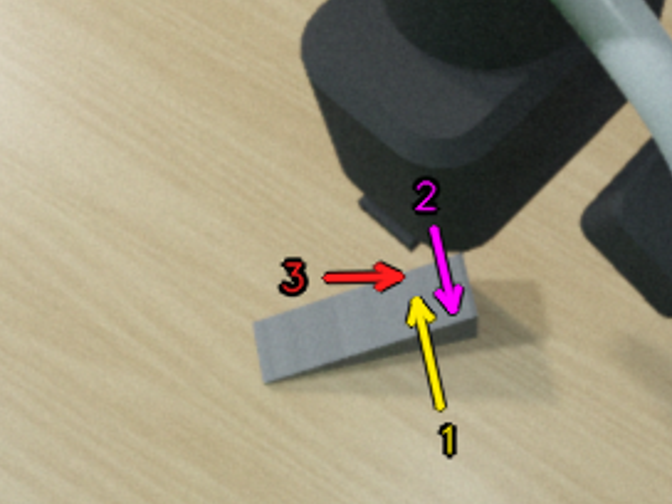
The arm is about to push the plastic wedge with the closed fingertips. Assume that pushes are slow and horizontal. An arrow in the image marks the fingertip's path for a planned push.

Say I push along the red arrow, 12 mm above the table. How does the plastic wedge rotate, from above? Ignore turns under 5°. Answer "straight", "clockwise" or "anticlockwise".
straight
